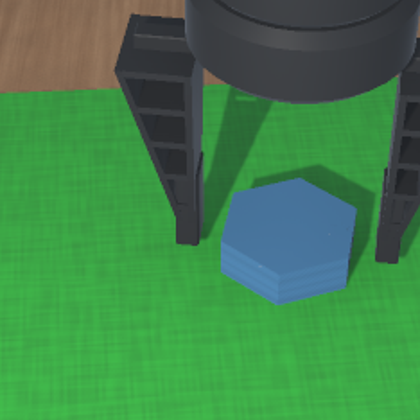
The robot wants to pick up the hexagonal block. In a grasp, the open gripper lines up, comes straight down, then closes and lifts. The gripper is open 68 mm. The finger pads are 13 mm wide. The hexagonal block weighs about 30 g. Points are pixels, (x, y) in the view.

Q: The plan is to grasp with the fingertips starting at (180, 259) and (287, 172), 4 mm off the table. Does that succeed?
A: No.
